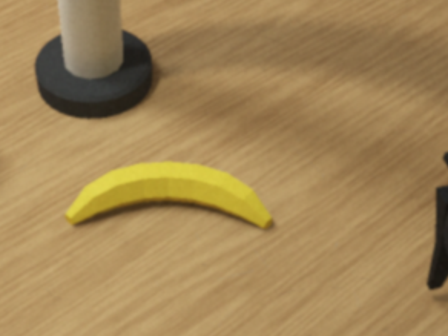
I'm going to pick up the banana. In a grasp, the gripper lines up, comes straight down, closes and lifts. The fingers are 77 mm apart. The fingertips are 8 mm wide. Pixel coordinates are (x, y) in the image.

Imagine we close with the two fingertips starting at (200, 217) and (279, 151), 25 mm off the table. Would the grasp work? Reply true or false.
false
